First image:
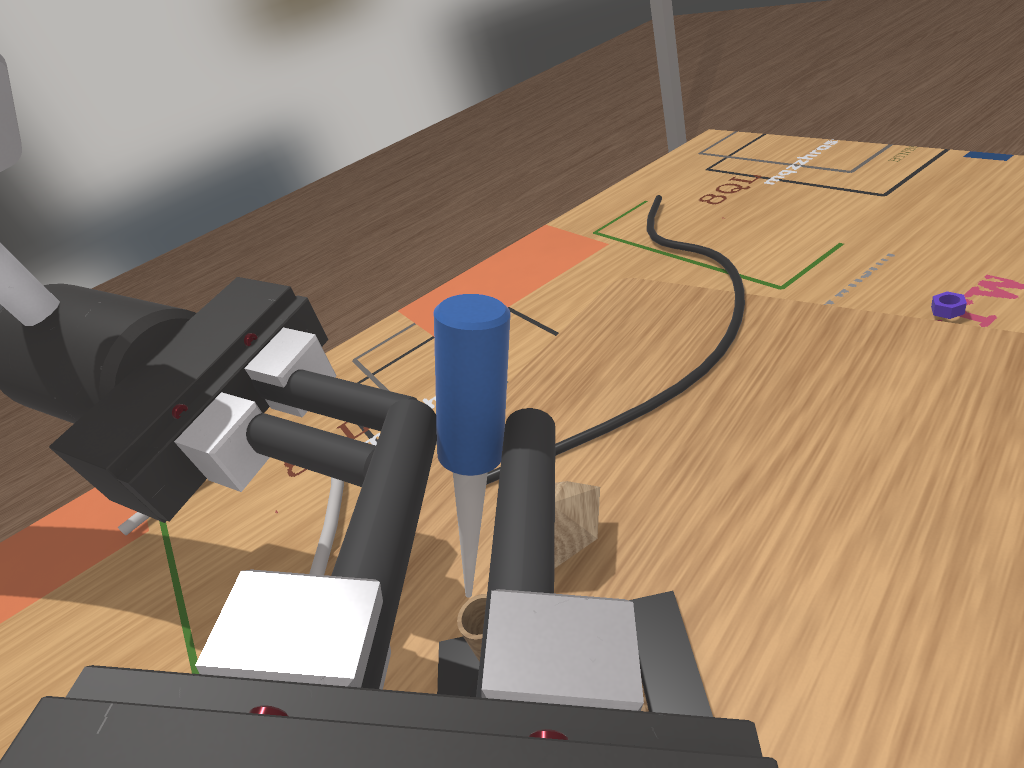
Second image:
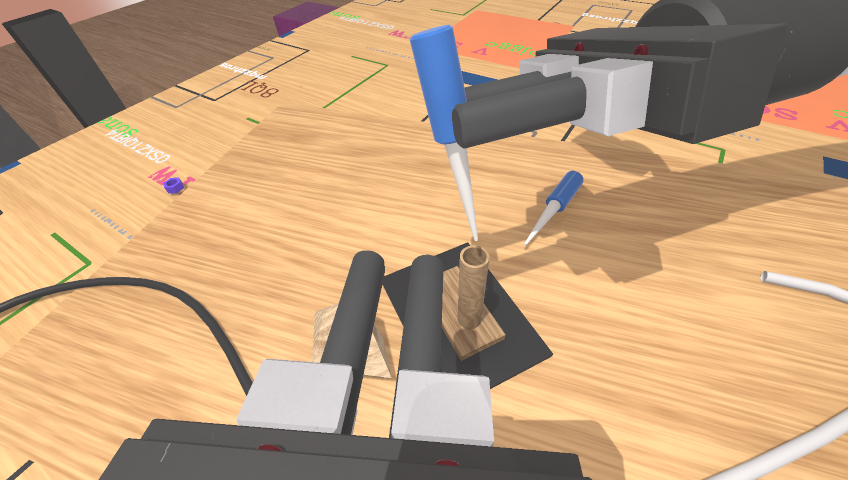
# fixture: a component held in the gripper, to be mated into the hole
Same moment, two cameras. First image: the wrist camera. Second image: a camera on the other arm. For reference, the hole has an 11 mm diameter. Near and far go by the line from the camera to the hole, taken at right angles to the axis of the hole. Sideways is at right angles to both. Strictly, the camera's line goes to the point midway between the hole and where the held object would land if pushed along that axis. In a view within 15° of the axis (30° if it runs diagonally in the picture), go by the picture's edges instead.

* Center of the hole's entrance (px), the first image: x=480, y=615
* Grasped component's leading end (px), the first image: x=468, y=595
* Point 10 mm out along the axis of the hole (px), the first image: x=468, y=596
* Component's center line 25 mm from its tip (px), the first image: x=469, y=528
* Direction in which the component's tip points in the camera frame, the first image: [-0.05, 0.84, 0.54]
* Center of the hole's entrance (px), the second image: x=474, y=256
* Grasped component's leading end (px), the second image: x=476, y=239
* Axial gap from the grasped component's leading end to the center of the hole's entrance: 11.0 mm
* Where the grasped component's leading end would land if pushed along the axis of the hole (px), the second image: x=474, y=255
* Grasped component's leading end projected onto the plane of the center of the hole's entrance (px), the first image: x=481, y=616
